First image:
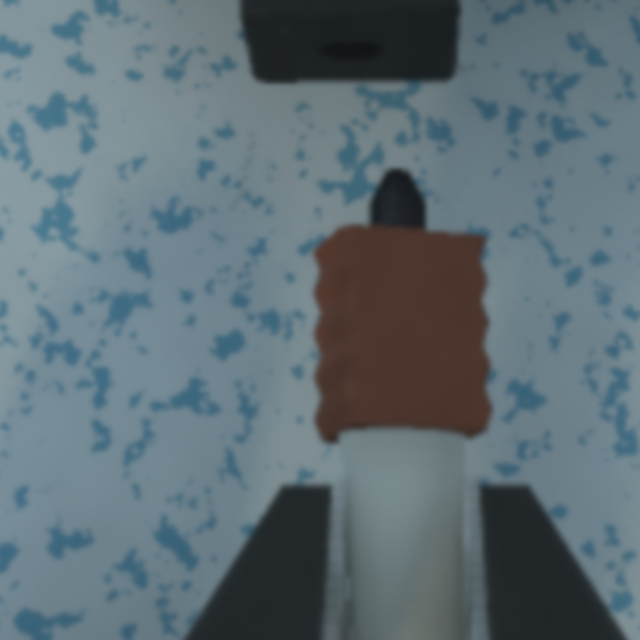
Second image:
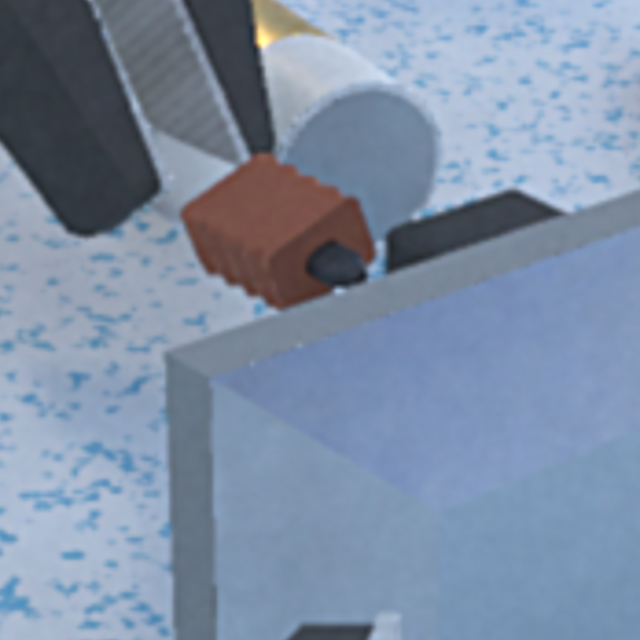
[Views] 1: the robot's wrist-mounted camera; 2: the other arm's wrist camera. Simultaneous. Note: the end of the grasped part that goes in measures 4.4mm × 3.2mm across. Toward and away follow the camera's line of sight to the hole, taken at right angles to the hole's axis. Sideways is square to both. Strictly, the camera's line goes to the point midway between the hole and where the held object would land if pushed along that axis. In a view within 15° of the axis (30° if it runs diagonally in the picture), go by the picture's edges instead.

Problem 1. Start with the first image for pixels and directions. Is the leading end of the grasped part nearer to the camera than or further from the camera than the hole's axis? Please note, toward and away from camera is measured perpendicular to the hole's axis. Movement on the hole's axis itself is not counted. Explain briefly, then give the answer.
The first image: tip at (397, 171), hole at (352, 50)
The second image: tip at (361, 279), hole at (450, 278)
Let g be the gap along the axis, d the offset away from the first image's camera, and s the offset to the right in the first image
s ≈ 3.4 mm
In the first image it looks 9.1 mm out along the axis: 0.93 g + 0.36 d = 9.1
In the second image it looks 3.9 mm across the axis (down is positive): 0.79 d + 0.61 s = 3.9
Solving: g = 8.9 mm, d = 2.3 mm
Final answer: Further
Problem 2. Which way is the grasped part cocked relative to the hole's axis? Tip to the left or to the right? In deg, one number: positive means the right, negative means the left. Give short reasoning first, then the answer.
Tip at (397, 171)
30 mm back along its center line: (406, 573)
If it were straight, that would be at (400, 574)
The difference has a component of 5.8 px to the right
At about 14.11 px/mm, that's 5.8 / 14.11 = 0.4 mm
Its tail end leans asin(0.4 / 30) = 1° that way, so its tip points to the left
Final answer: -1
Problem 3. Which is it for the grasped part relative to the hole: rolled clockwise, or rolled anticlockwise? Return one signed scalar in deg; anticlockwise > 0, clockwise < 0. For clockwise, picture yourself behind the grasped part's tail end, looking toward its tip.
-20
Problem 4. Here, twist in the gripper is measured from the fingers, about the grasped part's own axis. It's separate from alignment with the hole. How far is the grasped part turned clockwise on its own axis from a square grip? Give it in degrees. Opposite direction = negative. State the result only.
20
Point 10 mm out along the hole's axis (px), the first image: (352, 176)
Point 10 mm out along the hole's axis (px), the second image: (382, 243)
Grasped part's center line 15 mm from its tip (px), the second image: (263, 227)
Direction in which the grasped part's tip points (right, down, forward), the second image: [0.75, 0.31, -0.58]
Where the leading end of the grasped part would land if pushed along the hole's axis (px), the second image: (421, 310)
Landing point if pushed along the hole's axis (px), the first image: (396, 60)
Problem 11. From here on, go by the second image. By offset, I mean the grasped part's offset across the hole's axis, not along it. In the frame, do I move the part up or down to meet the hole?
up
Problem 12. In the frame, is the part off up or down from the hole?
down
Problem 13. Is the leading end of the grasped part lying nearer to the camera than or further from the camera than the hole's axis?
Nearer
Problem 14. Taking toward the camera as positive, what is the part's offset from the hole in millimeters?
1.3 mm
